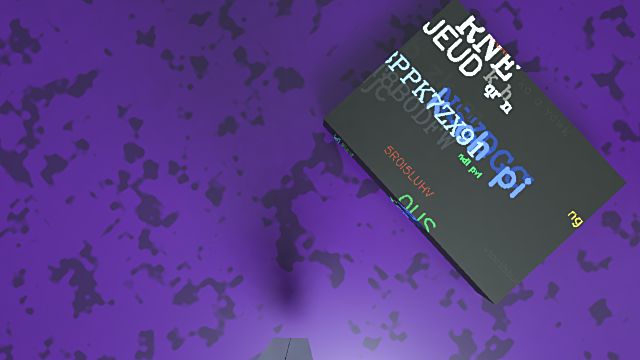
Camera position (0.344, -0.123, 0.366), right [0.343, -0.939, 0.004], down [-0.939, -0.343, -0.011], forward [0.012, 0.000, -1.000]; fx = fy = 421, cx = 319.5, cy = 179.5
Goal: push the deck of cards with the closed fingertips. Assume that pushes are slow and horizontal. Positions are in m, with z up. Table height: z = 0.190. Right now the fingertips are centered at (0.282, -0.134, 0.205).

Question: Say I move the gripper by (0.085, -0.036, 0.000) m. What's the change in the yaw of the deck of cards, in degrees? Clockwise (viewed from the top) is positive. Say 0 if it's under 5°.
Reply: 0

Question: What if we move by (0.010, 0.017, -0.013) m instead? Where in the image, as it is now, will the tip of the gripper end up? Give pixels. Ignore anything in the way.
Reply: (262, 297)
